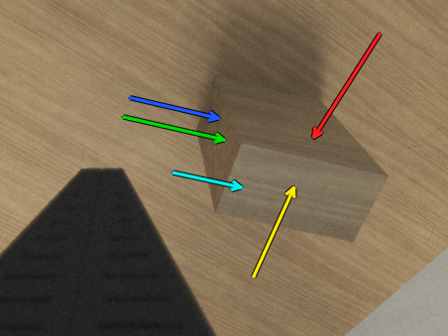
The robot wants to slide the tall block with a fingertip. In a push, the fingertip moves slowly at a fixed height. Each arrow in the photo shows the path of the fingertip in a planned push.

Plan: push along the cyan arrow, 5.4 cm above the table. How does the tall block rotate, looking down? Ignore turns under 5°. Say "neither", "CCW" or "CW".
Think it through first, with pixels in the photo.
The push goes from (173, 172) to (240, 187).
In the photo, it goes mostly right.
The center of mass is at (275, 149). Projected to the push's height, it's at (285, 166).
The push's line passes below the center of mass.
Pushing right, below the center of mass, turns it counterclockwise.
Answer: CCW
